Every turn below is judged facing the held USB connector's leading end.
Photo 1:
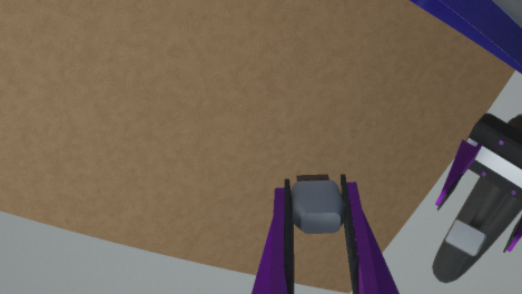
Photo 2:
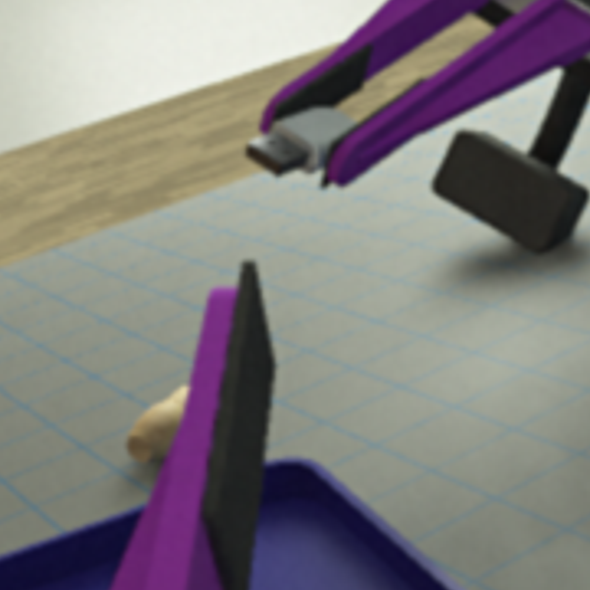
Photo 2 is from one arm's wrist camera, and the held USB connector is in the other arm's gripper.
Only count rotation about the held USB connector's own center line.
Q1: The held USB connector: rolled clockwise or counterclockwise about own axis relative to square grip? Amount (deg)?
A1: Counterclockwise, 3.9 degrees
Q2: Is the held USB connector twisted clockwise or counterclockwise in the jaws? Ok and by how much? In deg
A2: Counterclockwise, 3.9 degrees
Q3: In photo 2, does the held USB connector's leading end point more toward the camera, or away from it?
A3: Toward
